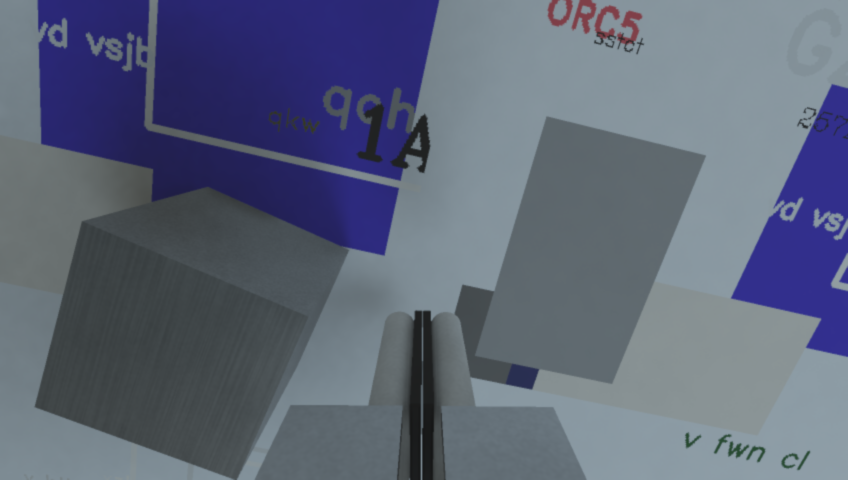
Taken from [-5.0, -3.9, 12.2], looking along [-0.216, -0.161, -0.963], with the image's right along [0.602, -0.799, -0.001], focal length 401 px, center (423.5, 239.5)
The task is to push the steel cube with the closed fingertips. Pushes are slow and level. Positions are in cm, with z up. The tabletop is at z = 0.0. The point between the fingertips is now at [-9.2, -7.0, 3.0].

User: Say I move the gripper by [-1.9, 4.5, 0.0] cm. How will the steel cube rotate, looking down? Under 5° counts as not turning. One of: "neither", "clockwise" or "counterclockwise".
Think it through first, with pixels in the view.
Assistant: The push goes from [422, 343] to [230, 301].
In the view, it goes mostly left.
The center of mass is at [220, 314]. Projected to the push's height, it's at [206, 327].
The push's line passes above the center of mass.
Pushing left, above the center of mass, turns it counterclockwise.
Answer: counterclockwise
